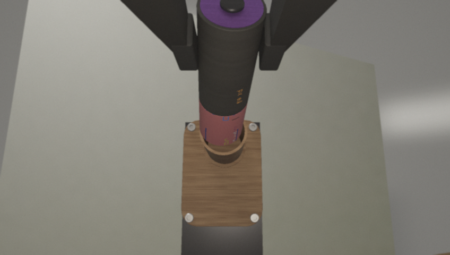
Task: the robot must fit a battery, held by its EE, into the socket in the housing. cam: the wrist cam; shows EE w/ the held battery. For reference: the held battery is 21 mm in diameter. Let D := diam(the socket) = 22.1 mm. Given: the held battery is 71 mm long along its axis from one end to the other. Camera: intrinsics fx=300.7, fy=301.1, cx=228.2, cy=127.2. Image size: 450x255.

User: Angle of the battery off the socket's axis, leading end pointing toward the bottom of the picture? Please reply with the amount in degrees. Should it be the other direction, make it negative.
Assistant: 18
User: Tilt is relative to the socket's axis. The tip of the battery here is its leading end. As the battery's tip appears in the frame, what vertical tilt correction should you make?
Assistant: Tip tilted up
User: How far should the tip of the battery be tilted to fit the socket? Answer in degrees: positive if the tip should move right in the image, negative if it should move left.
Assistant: +4°
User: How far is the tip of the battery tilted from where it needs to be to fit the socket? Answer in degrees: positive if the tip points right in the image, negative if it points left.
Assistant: -4°
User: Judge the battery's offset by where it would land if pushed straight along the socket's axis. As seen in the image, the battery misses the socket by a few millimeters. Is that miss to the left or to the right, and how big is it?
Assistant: To the left, 1 mm
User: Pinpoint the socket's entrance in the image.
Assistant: (223, 131)
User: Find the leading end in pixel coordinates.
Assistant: (220, 127)
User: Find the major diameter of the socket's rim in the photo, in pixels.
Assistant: 43 px
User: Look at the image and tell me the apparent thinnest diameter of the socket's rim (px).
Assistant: 42 px
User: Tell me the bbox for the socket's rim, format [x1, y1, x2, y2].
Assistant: [202, 110, 244, 152]
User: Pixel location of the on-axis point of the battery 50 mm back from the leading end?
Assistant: (227, 54)
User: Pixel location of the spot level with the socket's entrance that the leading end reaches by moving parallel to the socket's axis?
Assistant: (221, 129)
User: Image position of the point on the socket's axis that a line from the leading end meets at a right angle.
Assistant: (223, 128)
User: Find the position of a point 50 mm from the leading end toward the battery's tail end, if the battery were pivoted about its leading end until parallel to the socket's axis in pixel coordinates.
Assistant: (216, 94)
